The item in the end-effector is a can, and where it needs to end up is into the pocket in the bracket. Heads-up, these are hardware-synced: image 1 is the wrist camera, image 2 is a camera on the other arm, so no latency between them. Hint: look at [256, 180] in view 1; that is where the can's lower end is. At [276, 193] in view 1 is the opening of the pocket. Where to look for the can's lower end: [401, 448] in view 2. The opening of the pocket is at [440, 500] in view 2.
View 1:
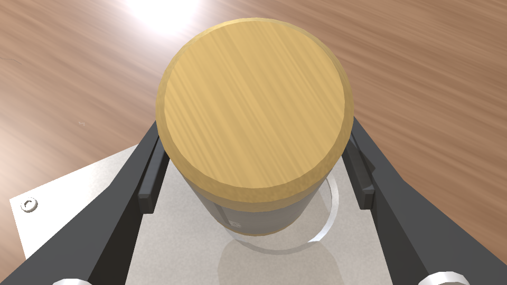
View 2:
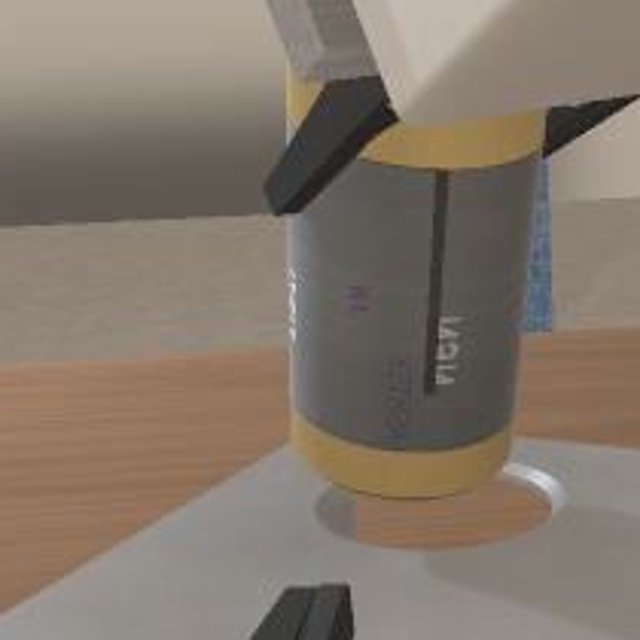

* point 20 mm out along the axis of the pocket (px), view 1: [279, 165]
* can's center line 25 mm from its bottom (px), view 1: [255, 159]
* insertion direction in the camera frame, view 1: [-0.01, 0.52, 0.86]
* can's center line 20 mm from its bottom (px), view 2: [407, 334]
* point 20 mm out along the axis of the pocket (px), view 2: [431, 383]
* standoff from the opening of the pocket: 10.9 mm
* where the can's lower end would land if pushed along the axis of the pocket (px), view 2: [407, 511]
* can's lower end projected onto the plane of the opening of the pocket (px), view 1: [255, 194]
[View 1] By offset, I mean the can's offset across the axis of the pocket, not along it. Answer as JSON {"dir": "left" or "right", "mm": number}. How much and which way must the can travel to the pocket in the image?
{"dir": "right", "mm": 6.9}
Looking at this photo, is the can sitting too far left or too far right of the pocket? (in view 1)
It's sitting too far left.
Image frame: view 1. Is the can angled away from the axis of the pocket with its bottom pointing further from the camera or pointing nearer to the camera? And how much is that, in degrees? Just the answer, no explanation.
14° further
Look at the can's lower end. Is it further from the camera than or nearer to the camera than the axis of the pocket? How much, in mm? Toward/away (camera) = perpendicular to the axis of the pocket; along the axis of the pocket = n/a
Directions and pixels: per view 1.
1.0 mm nearer
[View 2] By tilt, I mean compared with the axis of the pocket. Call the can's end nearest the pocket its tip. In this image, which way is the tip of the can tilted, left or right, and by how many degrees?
Left, 7 degrees
